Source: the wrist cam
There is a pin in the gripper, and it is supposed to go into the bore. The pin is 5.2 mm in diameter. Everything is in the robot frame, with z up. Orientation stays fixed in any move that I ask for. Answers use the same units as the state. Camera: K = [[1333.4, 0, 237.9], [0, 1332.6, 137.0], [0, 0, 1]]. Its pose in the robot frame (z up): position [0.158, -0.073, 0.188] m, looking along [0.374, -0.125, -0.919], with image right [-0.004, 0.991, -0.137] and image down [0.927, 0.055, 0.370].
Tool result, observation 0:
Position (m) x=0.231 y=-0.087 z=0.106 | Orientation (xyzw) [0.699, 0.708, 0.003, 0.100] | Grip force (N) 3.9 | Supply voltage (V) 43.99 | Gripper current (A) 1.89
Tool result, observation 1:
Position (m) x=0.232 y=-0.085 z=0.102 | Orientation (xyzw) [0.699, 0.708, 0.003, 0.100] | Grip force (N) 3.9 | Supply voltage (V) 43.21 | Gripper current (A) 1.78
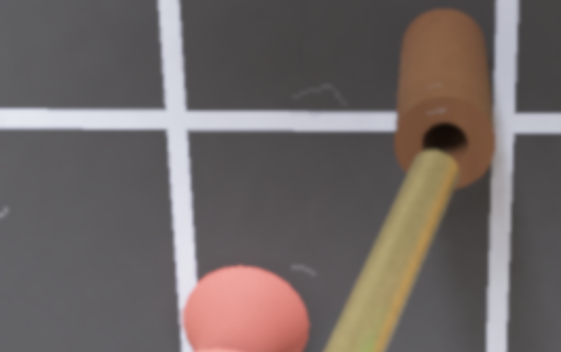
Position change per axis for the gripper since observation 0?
x=0.001 y=0.002 z=-0.004
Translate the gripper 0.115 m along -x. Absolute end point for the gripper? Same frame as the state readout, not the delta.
x=0.117 y=-0.085 z=0.102
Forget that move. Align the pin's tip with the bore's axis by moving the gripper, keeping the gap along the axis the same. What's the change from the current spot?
x=0.003 y=0.001 z=0.000
